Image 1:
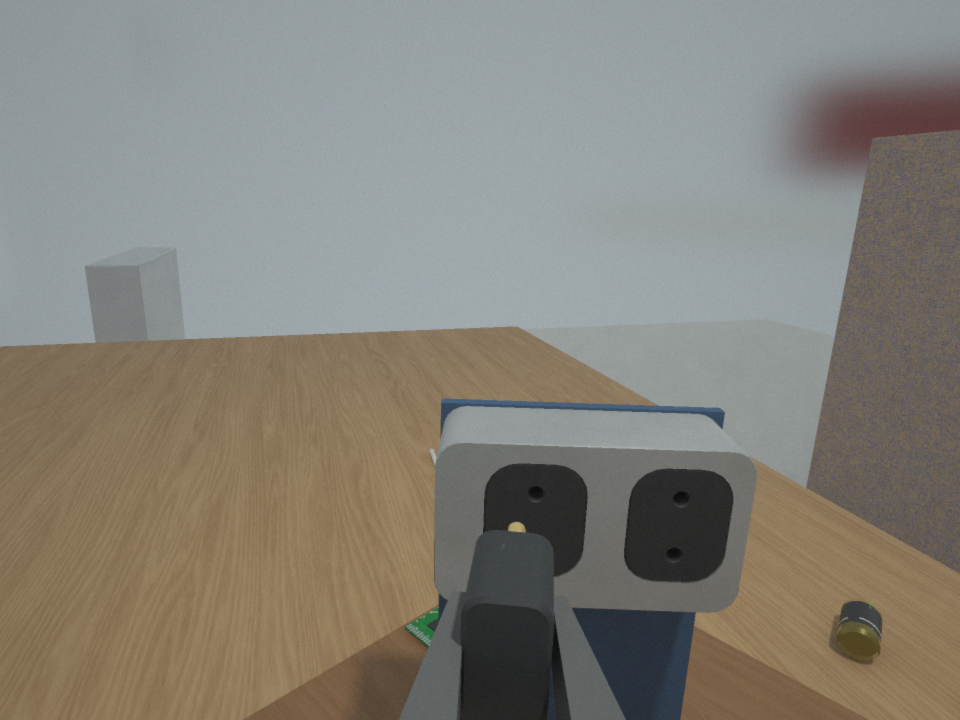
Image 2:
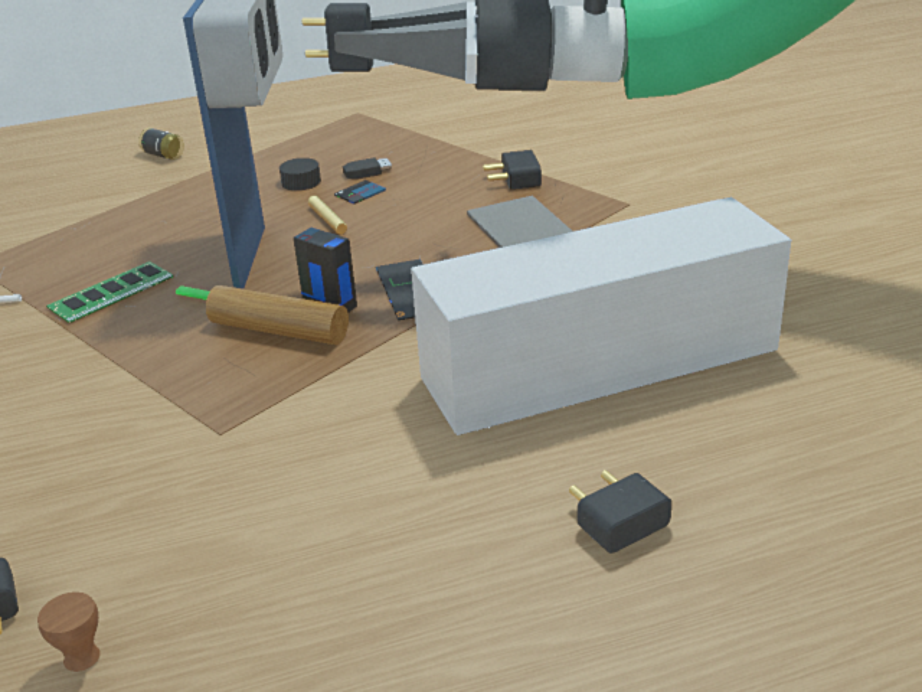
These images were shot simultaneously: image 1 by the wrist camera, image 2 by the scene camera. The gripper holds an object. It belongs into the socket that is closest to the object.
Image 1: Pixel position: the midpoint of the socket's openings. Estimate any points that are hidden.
(534, 522)
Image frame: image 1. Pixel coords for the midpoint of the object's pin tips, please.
(515, 560)
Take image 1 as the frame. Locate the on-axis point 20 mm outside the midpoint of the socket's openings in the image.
(539, 561)
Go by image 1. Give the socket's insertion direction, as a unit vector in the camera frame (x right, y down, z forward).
[0.02, -0.26, 0.97]
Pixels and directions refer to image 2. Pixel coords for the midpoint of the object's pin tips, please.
(303, 37)
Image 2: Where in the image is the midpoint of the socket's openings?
(261, 43)
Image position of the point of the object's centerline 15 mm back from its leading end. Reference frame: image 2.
(328, 37)
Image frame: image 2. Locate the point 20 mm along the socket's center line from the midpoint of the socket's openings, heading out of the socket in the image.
(294, 42)
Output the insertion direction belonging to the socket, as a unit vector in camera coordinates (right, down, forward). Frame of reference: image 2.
[-1.00, 0.04, 0.03]
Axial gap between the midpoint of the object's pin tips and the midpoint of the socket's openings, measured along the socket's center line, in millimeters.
26.9 mm
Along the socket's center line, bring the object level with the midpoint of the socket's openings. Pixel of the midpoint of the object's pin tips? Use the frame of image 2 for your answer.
(258, 40)
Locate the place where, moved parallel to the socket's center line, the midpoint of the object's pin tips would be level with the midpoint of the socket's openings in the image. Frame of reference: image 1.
(511, 508)
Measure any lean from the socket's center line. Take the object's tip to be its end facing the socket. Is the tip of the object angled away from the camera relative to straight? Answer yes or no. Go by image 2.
yes
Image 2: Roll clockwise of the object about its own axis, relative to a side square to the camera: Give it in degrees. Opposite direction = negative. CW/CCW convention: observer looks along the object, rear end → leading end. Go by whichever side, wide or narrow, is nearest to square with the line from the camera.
-17.4
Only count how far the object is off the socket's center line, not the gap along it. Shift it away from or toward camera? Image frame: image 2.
Away
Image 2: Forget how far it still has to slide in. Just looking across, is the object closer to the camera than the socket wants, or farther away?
closer
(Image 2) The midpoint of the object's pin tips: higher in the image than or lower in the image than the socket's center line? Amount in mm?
Higher, 2.1 mm
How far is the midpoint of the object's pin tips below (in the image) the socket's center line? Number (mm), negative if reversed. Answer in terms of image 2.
-2.1
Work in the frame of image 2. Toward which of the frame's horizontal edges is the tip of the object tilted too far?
Toward the top edge
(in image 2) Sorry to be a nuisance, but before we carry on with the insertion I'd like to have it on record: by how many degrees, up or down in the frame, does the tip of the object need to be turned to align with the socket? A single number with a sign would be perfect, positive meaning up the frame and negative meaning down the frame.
-2.8°
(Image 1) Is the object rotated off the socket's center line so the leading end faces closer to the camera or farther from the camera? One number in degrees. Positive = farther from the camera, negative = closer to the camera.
-0.6
